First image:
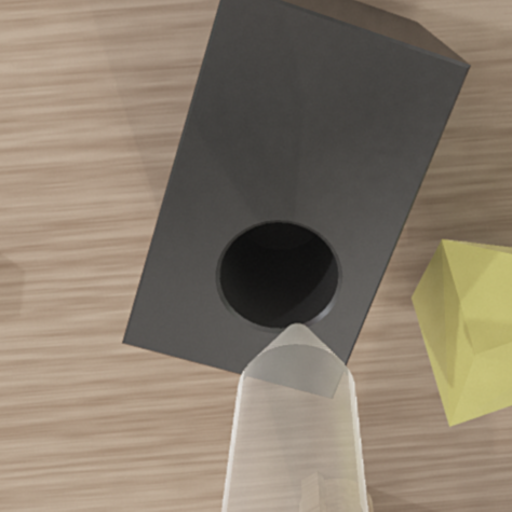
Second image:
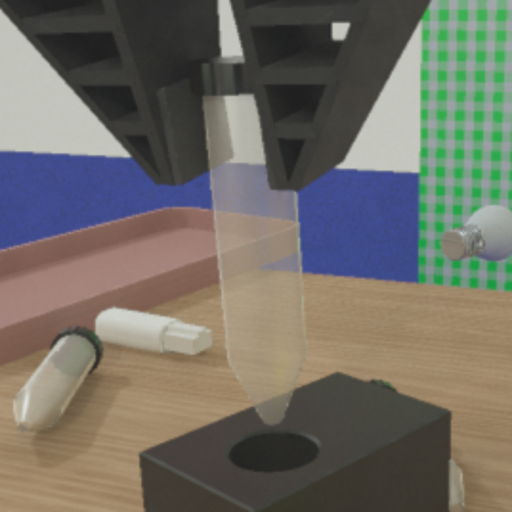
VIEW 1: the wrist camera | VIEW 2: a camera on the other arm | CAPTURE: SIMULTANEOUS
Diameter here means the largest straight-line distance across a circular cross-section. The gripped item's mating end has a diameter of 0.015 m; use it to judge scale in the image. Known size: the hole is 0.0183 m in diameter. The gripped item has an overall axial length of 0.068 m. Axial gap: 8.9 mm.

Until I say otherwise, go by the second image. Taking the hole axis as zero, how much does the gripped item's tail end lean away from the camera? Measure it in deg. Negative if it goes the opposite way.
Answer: -1
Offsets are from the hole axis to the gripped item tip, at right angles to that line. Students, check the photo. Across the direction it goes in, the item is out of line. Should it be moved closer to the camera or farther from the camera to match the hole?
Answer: Farther
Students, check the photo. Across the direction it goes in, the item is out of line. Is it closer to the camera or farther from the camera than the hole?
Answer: Closer
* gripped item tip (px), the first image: [297, 334]
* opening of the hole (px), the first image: [279, 278]
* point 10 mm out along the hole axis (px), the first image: [278, 311]
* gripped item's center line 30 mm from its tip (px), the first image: [295, 490]
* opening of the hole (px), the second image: [274, 449]
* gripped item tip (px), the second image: [272, 420]
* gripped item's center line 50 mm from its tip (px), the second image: [252, 164]
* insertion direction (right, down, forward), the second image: [0.00, 0.95, 0.31]
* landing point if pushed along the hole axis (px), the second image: [274, 461]
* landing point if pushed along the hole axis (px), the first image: [296, 304]
